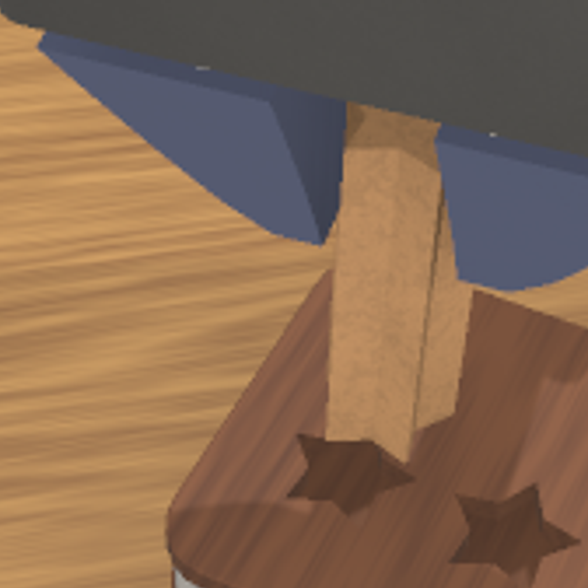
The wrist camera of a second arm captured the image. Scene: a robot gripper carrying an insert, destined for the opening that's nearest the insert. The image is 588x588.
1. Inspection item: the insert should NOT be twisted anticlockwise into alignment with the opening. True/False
True
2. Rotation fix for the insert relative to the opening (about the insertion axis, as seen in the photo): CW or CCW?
CW
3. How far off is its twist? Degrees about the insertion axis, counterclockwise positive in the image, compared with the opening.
+6.4
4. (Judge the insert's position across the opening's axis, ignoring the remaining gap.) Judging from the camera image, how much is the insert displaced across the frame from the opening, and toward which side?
5 mm toward the right
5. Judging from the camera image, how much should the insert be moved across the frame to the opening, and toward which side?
5 mm toward the left
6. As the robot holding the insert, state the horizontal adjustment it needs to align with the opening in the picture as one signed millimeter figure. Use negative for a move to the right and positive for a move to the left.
+5 mm
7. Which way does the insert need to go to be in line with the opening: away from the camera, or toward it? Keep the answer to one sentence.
It needs to go toward the camera.
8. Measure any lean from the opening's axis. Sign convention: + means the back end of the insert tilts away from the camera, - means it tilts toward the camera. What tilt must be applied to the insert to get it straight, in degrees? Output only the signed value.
-1.6
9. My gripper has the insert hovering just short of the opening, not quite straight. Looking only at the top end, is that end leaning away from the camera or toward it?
Away from the camera.
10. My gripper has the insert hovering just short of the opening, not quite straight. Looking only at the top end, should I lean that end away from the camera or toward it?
Toward the camera.
